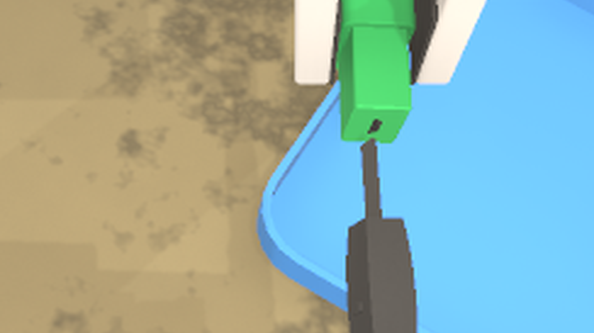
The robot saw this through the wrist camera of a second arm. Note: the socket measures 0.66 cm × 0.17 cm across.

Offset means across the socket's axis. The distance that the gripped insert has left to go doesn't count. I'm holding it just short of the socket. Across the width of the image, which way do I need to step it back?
To the right.

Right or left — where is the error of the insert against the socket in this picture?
Left

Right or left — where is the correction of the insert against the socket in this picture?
Right

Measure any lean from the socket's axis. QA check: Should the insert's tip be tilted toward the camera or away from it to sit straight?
The tip should be tilted 7° away from the camera.

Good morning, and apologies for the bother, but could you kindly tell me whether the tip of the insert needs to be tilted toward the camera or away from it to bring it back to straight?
Away

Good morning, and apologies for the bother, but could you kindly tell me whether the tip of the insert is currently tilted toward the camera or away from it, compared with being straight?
Toward
